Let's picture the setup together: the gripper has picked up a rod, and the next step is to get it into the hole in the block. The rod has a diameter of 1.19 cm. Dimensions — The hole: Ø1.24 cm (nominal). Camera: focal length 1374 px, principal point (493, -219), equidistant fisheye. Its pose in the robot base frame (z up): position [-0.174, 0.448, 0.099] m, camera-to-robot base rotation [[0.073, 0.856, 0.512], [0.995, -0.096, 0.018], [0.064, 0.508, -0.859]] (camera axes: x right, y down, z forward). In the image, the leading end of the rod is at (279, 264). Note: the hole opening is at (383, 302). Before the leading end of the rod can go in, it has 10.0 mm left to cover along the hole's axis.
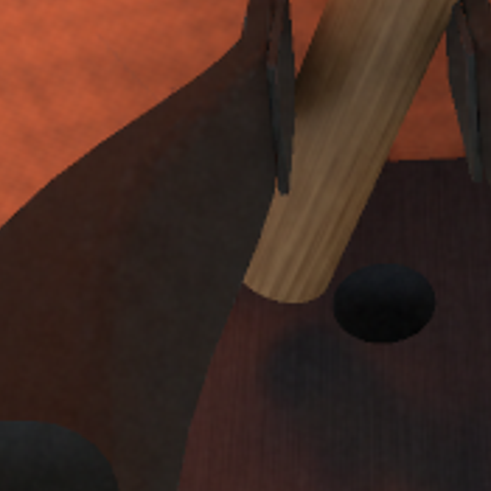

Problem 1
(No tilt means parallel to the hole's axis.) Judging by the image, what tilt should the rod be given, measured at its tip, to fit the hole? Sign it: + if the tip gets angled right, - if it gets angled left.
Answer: 24°
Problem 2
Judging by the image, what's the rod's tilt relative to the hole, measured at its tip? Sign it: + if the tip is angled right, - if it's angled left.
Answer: -24°
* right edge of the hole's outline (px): (435, 294)
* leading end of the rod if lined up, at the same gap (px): (377, 249)
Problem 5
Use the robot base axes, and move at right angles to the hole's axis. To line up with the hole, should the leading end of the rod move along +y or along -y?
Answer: +y
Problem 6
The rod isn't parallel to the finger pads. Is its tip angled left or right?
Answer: left
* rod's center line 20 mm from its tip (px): (333, 137)
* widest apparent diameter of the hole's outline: 104 px
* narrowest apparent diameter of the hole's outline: 80 px
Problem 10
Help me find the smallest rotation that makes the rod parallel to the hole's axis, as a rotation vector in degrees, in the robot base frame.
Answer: [0, 7, 23]
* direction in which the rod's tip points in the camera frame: [-0.37, 0.86, 0.35]
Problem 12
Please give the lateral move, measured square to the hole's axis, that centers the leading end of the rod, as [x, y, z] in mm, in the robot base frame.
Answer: [0.7, 11.1, -1.7]
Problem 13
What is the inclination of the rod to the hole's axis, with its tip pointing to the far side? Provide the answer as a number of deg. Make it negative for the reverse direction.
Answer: -4
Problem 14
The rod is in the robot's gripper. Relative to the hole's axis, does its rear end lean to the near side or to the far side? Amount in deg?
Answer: far side, 4°
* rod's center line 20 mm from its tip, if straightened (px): (256, 142)
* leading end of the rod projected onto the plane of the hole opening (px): (290, 316)
